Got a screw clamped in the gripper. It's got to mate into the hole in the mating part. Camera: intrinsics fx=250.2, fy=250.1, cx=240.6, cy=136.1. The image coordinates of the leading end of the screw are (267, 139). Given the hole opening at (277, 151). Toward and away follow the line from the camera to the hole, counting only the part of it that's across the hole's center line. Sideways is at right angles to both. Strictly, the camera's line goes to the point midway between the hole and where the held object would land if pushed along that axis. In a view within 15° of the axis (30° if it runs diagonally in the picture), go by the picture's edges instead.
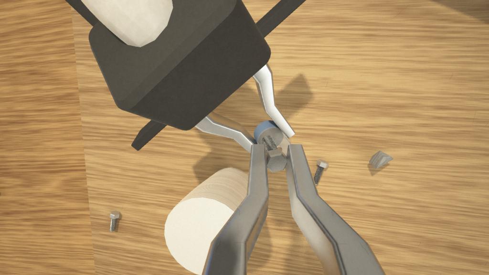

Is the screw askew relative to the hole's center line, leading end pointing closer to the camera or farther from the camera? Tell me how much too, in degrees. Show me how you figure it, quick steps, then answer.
Leading end at (267, 139)
20 mm back along its center line: (275, 160)
If it were straight, that would be at (280, 164)
The difference has a component of 5.9 px closer to the camera
At about 1.51 px/mm, that's 5.9 / 1.51 = 3.9 mm
Its rear end leans asin(3.9 / 20) = 11° that way, so its leading end points farther from the camera
So: Farther, 11 degrees

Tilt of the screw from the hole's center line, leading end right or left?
Right

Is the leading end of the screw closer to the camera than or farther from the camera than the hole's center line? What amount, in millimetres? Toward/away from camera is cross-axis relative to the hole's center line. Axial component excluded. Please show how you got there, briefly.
Leading end at (267, 139), hole at (277, 151)
Gap along the axis ≈ 21.2 mm
Pushed straight in, it lands at (255, 119)
Its miss has a component of 38.2 px closer to the camera
Scale that way ≈ 1.2 px/mm
Offset = 38.2 / 1.2 = 31.8 mm
So: Closer, 31.8 mm
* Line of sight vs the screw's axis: 30 degrees
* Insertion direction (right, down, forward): [-0.24, -0.57, 0.79]
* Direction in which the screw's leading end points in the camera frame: [-0.10, -0.45, 0.89]
